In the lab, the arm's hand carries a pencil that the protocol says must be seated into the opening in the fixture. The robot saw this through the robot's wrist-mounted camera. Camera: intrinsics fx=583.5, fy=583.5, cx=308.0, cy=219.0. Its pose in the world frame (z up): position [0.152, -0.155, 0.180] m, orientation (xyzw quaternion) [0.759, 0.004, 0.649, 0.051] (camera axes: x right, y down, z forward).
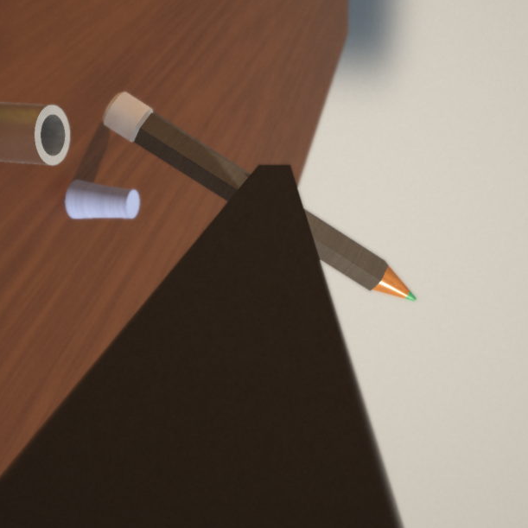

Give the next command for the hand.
Swing the pencil's rear end 29.8° up in the image and 13.1° closer to the camera, pivoting on its leading end. Shift the pencil 8 mm down in the image and 4 mm closer to the camera. Then slide it straight in.

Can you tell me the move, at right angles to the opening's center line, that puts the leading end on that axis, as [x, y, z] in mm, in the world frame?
[-3.0, -8.5, 0.0]

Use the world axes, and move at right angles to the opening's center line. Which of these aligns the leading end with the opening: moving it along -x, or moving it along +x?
-x

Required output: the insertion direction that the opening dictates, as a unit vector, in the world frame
[0.00, 0.00, -1.00]
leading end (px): (112, 106)
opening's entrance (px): (53, 135)
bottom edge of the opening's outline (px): (53, 156)
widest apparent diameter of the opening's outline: 42 px
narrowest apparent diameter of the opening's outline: 24 px
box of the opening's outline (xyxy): [40, 114, 65, 155]
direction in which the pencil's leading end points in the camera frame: [-0.83, -0.53, -0.13]
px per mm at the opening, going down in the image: 3.9
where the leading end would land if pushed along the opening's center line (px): (61, 103)
